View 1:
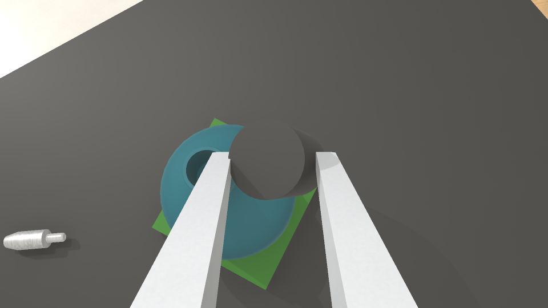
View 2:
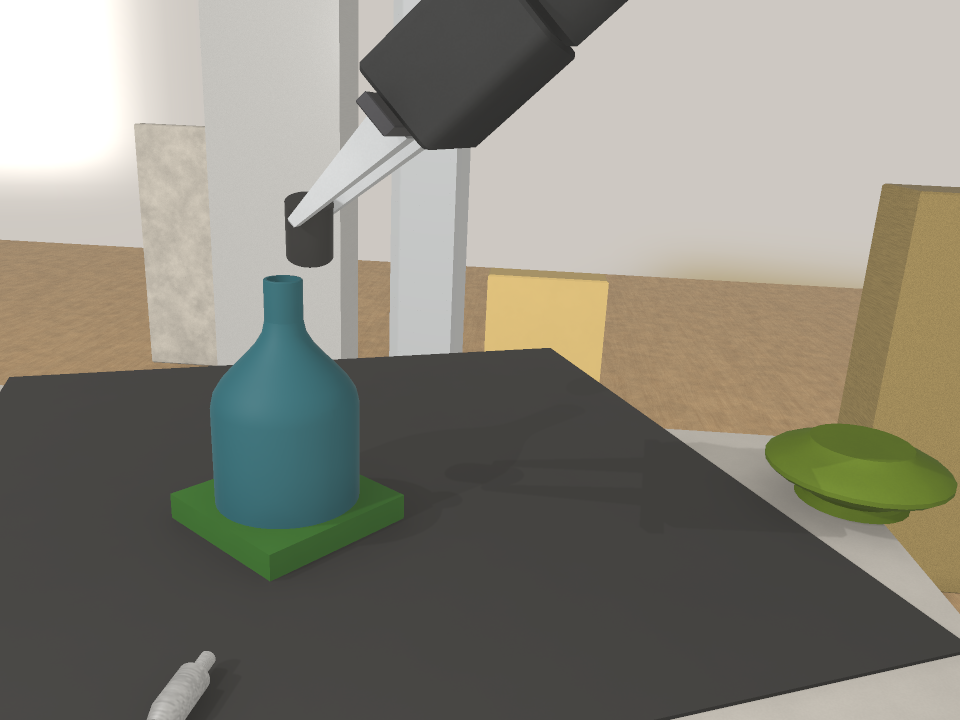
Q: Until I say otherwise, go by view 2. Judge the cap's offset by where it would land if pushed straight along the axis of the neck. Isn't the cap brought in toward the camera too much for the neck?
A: No
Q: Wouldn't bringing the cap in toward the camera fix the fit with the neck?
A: Yes
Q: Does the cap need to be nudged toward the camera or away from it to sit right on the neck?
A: Toward it
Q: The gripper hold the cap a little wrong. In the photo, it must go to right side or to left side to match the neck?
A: Left side
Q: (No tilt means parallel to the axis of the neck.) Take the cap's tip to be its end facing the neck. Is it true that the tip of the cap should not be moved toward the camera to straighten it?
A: No
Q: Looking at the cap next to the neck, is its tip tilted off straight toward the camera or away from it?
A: Its tip is tilted off away from the camera.
